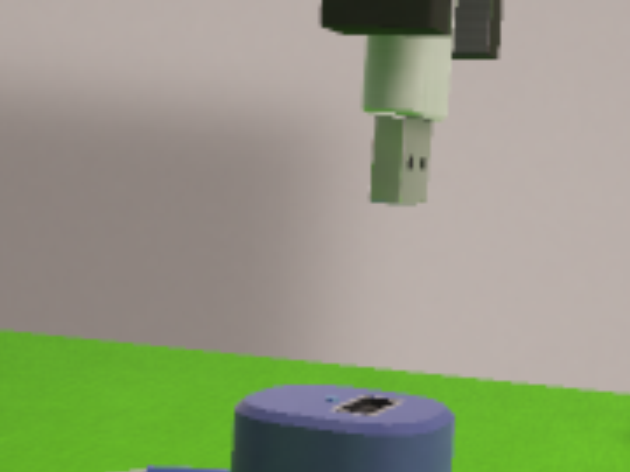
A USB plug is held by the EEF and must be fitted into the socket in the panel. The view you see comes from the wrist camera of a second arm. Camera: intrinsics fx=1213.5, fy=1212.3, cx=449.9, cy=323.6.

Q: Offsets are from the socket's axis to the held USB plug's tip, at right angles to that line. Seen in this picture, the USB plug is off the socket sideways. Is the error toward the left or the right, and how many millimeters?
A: Toward the right, 2 mm
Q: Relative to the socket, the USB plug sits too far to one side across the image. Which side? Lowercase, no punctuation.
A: right
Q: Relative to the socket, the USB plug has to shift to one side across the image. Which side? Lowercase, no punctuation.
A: left
